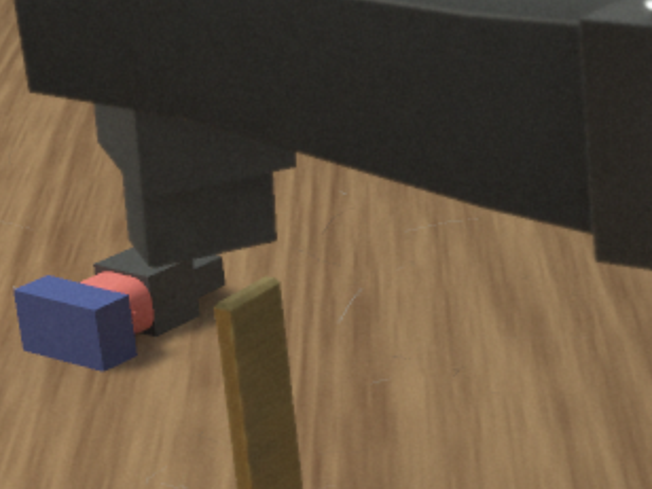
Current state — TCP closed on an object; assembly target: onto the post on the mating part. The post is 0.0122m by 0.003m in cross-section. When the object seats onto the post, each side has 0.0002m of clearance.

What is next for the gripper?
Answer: Swing the object's top 2 degrees left and 9 degrees to the far side, pivoting on its bottom. Turn it 33 degrees counterclockwise, as seen from its top. Move the object 5 mm right and 4 mm to the near side. Then push it straight on.
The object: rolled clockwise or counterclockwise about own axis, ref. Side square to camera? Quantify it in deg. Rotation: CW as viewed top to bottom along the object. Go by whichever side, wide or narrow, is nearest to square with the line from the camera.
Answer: 18 degrees counterclockwise
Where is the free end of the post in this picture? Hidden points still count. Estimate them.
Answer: [246, 289]
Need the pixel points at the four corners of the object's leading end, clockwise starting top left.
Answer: [127, 239], [253, 213], [278, 242], [150, 270]
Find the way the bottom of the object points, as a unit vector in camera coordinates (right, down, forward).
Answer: [-0.06, 0.85, 0.52]
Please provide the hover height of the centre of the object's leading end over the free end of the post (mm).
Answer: 7
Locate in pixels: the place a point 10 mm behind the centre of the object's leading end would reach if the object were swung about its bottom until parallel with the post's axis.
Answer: [194, 174]
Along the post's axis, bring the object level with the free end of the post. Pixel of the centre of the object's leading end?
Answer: [208, 284]
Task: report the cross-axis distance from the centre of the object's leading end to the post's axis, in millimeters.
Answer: 6
